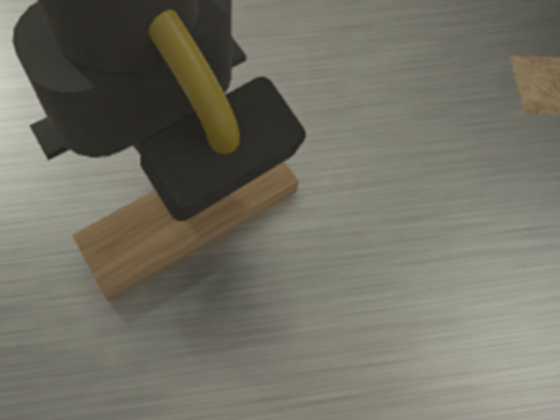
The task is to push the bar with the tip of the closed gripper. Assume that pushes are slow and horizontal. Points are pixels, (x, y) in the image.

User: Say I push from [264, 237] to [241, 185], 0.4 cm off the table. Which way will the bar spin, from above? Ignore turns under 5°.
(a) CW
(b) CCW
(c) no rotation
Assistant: b
